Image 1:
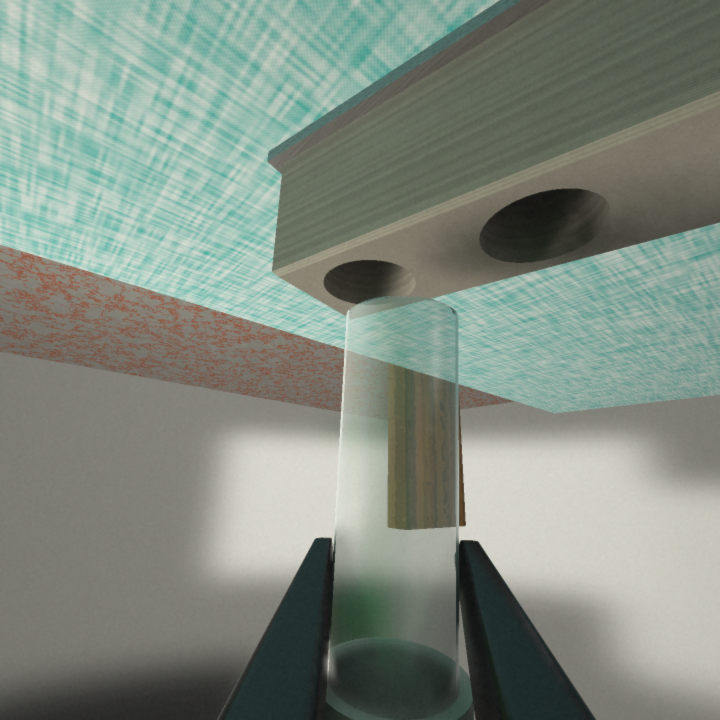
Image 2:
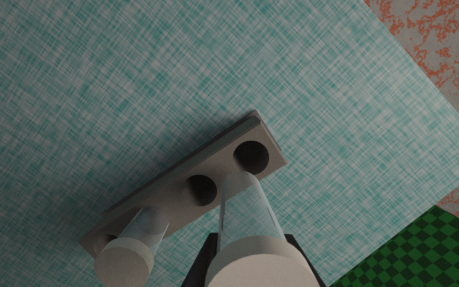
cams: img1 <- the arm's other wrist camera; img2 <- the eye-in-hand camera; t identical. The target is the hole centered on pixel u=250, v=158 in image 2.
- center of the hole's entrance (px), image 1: (369, 284)
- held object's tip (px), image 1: (401, 313)
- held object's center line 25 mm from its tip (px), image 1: (398, 416)
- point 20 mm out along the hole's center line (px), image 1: (368, 347)
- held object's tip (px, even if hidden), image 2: (240, 189)
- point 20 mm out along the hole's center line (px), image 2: (253, 167)
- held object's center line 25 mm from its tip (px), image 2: (243, 206)
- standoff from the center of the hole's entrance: 17.1 mm
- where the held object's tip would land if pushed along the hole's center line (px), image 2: (239, 179)
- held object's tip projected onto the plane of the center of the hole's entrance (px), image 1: (401, 253)
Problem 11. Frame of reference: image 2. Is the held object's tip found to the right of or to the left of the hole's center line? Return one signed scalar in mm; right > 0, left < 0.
-11.0
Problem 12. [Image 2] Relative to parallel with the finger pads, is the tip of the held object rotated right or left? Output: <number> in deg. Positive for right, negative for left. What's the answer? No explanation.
-2
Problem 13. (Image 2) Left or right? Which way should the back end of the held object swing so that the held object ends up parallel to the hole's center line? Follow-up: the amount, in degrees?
left, 2 degrees
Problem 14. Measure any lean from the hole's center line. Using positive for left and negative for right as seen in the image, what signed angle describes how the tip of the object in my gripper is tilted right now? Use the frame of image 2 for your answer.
2°
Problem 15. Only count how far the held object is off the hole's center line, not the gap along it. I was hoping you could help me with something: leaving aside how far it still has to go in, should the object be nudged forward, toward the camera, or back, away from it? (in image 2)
forward
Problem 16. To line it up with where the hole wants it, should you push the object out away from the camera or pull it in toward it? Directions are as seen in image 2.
Pull in
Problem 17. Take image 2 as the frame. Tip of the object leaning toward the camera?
No
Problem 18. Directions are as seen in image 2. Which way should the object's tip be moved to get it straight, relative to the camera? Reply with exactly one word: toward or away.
toward
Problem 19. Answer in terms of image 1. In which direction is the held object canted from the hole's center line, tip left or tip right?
right
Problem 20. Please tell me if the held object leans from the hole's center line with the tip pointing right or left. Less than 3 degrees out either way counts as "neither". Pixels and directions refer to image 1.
neither
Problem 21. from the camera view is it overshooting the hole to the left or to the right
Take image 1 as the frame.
to the right
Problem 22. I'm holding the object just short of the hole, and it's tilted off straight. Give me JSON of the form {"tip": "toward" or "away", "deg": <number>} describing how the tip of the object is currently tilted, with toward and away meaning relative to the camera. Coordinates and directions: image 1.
{"tip": "toward", "deg": 6}
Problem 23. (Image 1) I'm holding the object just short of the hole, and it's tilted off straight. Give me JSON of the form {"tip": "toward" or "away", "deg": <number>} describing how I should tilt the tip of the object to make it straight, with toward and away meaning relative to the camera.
{"tip": "away", "deg": 6}
